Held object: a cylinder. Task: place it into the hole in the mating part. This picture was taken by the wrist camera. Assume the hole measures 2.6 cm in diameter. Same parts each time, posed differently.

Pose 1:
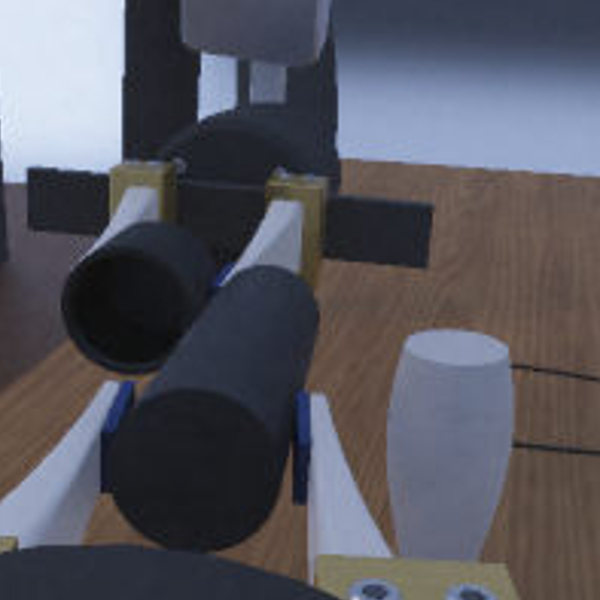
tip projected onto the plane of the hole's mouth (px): (267, 315)
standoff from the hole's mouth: 1.5 mm

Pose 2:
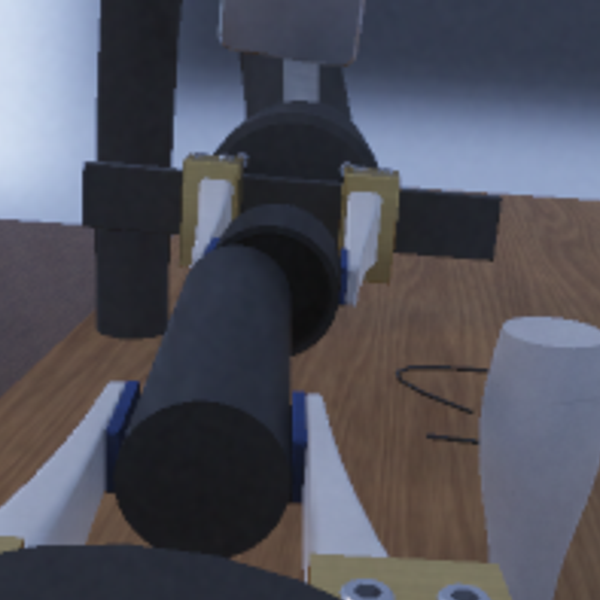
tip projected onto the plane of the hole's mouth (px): (237, 296)
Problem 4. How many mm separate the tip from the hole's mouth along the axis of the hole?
Unclear from this far: roughly 0 to 6 mm. A closer look would help.

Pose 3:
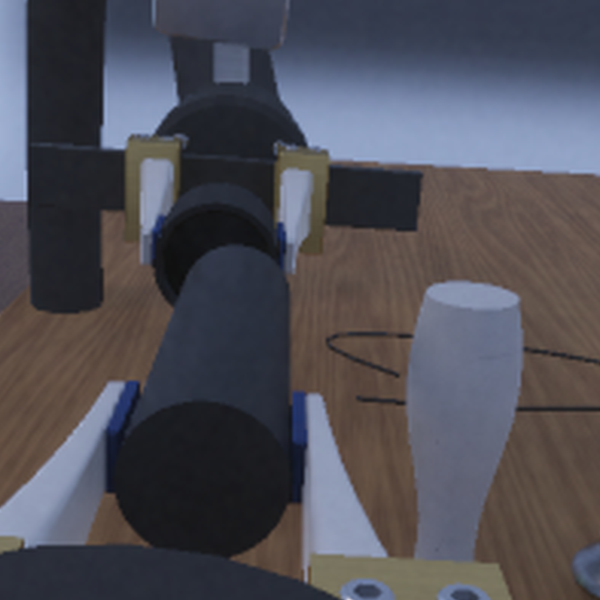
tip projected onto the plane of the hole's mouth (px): (238, 266)
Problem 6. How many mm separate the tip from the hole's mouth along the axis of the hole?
Unclear from this far: roughly 5 to 31 mm. A closer look would help.

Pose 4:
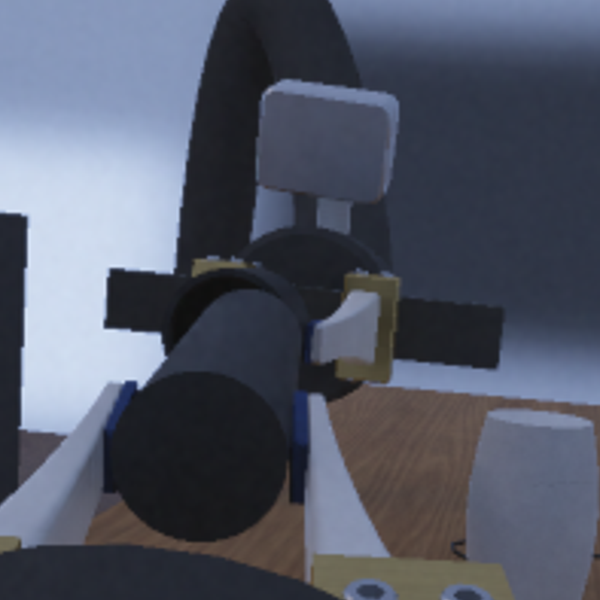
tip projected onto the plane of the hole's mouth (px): (253, 340)
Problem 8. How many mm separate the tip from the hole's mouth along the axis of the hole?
Unclear when looking along the axis: roughly 0 to 10 mm. A side view would help.

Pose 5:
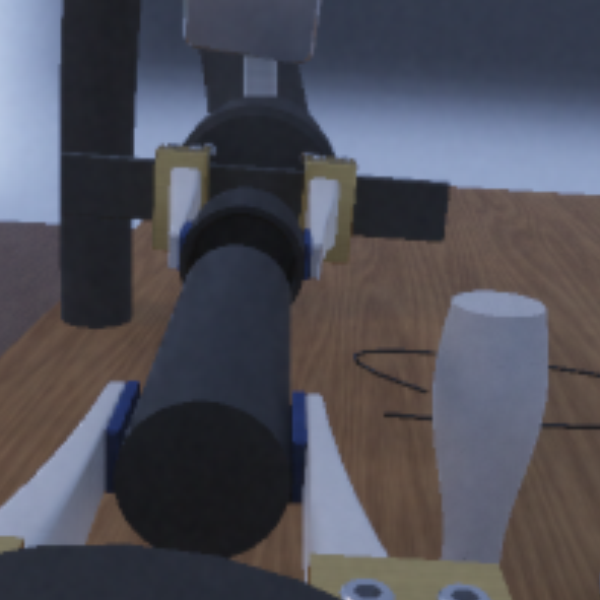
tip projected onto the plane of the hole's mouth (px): (242, 268)
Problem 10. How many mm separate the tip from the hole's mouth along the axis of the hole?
Unclear when looking along the axis: roughly 5 to 32 mm. A side view would help.

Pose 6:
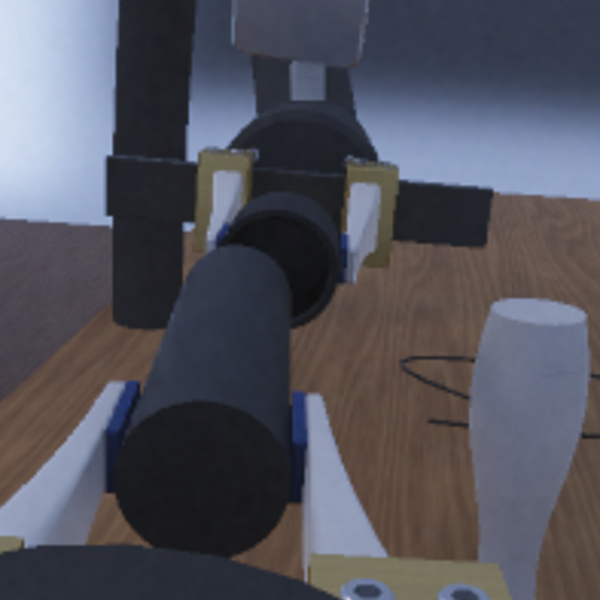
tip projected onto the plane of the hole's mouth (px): (248, 267)
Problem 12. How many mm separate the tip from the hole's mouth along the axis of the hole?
Unclear when looking along the axis: roughly 6 to 33 mm. A side view would help.

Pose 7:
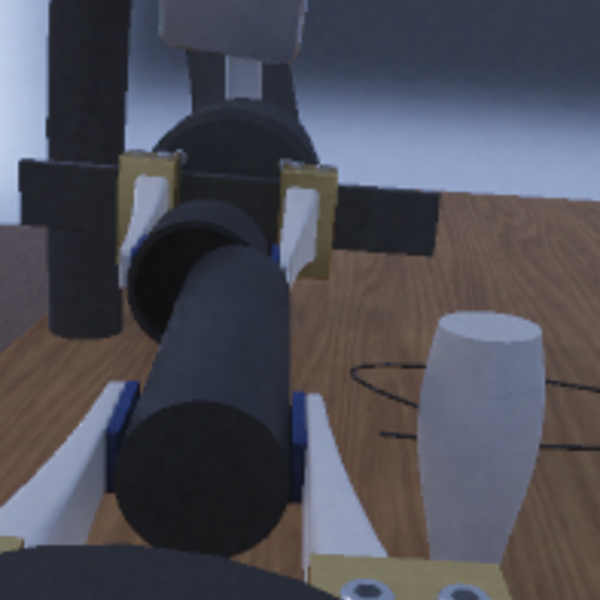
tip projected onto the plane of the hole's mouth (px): (236, 297)
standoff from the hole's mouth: 0.3 mm

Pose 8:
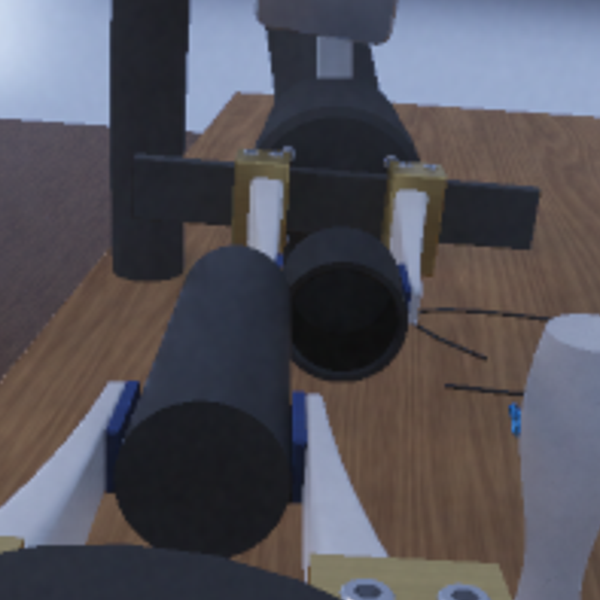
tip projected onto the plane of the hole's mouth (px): (240, 280)
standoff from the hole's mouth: 11.0 mm
